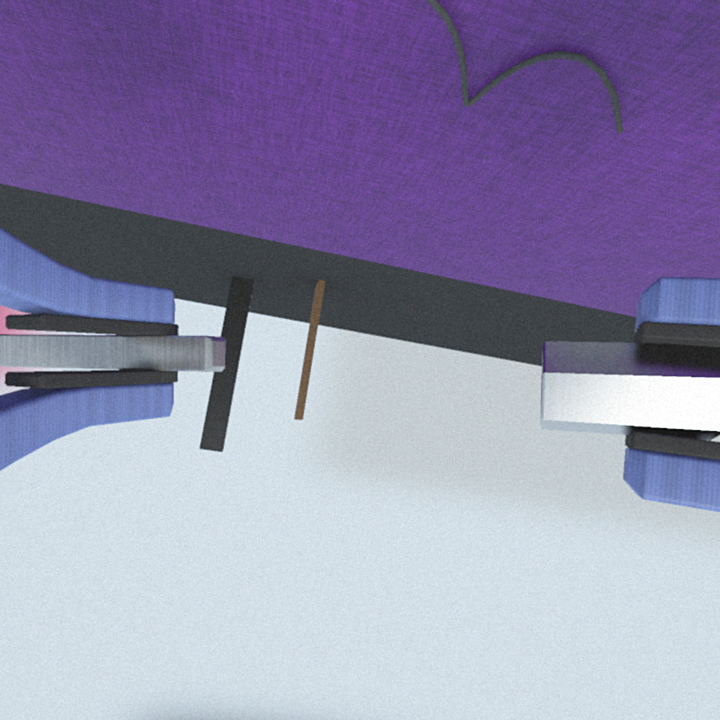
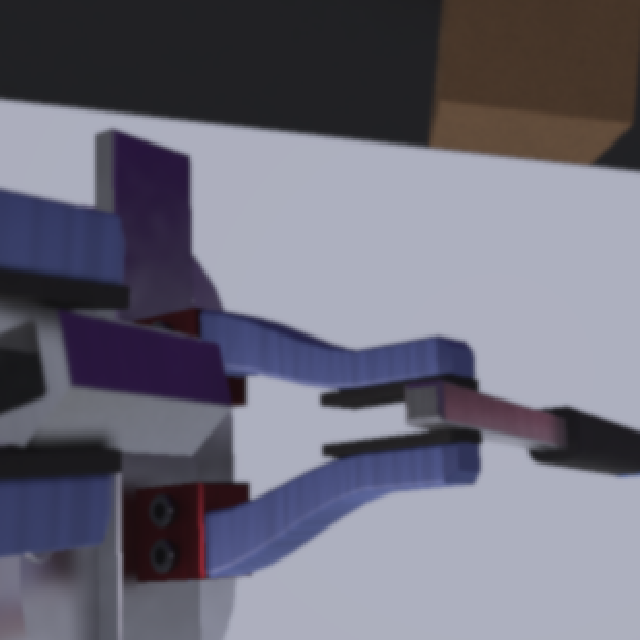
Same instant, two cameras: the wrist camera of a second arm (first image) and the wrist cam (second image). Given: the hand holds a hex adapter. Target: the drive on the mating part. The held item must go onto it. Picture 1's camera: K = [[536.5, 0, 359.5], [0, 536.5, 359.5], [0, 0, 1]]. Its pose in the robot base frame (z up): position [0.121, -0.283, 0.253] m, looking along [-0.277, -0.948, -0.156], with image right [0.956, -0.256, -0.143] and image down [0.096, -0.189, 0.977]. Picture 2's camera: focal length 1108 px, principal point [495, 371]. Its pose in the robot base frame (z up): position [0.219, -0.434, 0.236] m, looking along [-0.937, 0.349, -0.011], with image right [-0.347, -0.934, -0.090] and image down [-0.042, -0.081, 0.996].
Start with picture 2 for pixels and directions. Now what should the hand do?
Tilt the hex adapter's rear end 3 degrees toward the viewer, pivoting on its leading end. Twist it 11 degrees clockwise, as seen from its rear end. Shift the hex adapter 4.8 mm toward the top of the picture and 2.3 mm toward the viewer. Then slide it straight on.
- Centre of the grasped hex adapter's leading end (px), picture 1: [541, 386]
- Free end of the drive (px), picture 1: [219, 353]
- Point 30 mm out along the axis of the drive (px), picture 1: [382, 356]
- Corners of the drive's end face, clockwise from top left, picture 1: [211, 338], [226, 339], [226, 368], [211, 368]
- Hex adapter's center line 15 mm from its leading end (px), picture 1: [656, 390]
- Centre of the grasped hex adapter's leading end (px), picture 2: [181, 392]
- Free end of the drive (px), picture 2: [422, 402]
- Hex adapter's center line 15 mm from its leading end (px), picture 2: [73, 378]
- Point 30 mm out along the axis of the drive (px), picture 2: [326, 379]
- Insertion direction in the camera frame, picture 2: [0.33, 0.12, 0.94]
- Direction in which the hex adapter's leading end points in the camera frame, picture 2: [0.38, 0.10, 0.92]
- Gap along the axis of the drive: 54.7 mm
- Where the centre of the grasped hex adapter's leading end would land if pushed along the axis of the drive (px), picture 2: [401, 431]
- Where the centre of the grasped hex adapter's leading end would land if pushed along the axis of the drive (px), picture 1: [208, 376]
